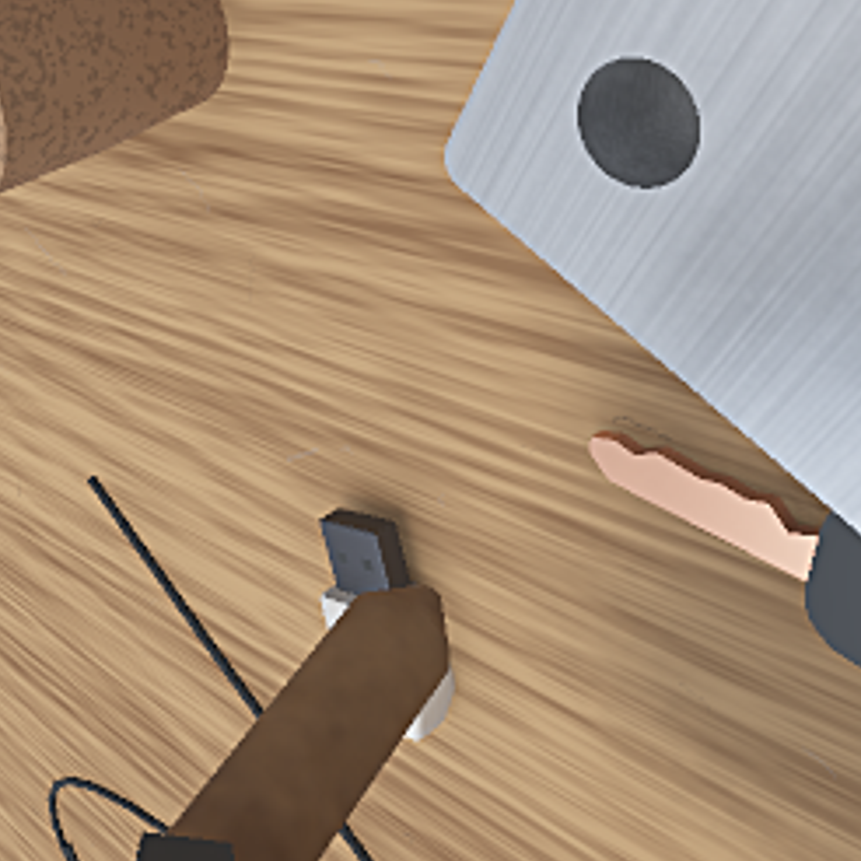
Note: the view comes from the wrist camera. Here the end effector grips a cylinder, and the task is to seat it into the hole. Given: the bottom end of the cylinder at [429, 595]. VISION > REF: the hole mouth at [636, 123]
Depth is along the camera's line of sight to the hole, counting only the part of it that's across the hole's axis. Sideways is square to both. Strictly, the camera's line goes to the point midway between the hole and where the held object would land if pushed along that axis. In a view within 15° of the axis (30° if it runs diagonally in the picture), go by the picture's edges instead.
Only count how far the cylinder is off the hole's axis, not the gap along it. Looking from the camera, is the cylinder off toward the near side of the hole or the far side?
Far side
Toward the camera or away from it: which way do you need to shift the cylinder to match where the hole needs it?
Toward
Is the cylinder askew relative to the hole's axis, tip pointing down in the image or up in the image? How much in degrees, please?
Up, 12°
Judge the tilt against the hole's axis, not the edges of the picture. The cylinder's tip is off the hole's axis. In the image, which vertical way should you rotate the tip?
Down
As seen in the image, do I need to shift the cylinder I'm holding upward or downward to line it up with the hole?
upward
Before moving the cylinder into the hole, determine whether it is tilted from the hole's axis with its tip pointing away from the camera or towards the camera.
Away
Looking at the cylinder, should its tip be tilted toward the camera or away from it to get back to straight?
toward
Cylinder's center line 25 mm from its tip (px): [262, 820]
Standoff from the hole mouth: 25.7 mm
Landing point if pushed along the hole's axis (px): [614, 465]
